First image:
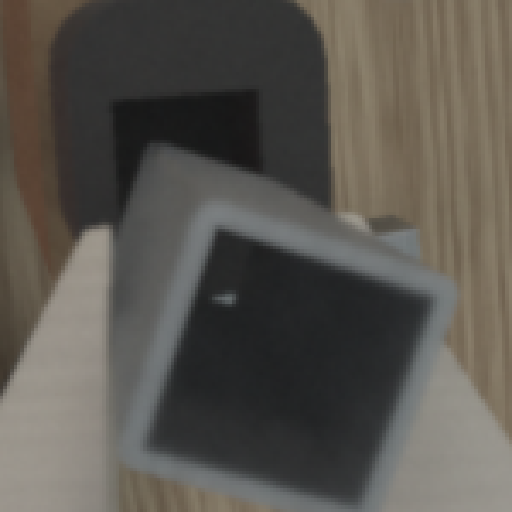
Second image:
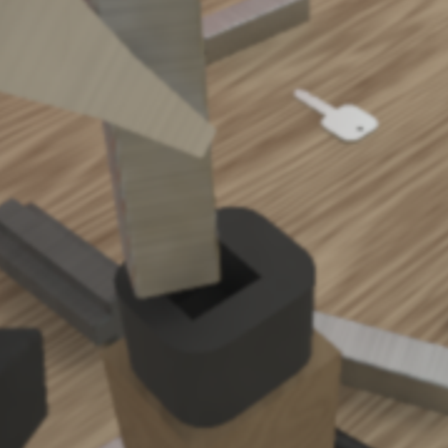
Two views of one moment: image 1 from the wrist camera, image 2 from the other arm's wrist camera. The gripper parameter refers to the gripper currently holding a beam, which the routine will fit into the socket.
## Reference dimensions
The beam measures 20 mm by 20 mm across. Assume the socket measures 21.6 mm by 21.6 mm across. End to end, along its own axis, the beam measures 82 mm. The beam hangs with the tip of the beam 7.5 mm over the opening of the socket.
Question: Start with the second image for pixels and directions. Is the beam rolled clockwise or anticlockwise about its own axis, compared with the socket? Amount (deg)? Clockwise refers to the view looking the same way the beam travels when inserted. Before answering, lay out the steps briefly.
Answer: Across its tip, its midline runs from (128, 272) to (211, 255)
Matched to the socket, that would run from (135, 282) to (204, 247)
So it's rolled about 23° clockwise
=> Clockwise, 23°

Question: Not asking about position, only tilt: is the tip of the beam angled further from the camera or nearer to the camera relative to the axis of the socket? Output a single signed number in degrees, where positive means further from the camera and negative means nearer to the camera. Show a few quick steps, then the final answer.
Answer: If it were straight, the beam would be seen about 44° from end-on
It's seen about 52° from end-on
Its rear end leans 52 - 44 = 8° further from the camera, so its tip points nearer to the camera
=> -8

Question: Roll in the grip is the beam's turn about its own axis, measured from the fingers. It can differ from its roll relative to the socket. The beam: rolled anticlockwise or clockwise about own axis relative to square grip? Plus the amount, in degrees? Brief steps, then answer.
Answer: Across its tip, its midline runs from (128, 272) to (211, 255)
Square in the fingers, that would run from (134, 281) to (204, 247)
So it's rolled about 22° clockwise
=> Clockwise, 22°

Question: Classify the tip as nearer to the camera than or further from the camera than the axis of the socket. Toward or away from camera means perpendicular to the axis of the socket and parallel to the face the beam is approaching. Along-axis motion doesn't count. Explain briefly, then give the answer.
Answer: The second image: tip at (170, 264), socket at (201, 273)
The first image: tip at (194, 229), socket at (190, 168)
Let g be the gap along the axis, d the offset away from the second image's camera, and s the offset to the right in the second image
s ≈ -7.1 mm
In the second image it looks 2.9 mm out along the axis: 0.68 g + 0.73 d + 0.02 s = 2.9
In the first image it looks 5.4 mm out along the axis: 0.25 g - 0.96 d - 0.13 s = 5.4
Solving: g = 7.4 mm, d = -2.7 mm
=> Nearer

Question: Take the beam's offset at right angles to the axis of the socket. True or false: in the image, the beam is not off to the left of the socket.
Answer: False

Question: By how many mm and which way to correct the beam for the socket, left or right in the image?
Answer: 7.1 mm right
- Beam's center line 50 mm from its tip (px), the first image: (237, 293)
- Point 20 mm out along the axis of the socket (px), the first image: (221, 190)
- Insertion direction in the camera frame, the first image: [-0.30, -0.23, 0.93]
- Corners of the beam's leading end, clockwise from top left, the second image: (121, 248), (201, 232), (222, 280), (136, 298)
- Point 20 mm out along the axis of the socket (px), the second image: (195, 215)
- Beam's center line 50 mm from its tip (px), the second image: (148, 70)
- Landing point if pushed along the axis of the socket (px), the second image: (173, 285)
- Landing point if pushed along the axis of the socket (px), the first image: (183, 219)
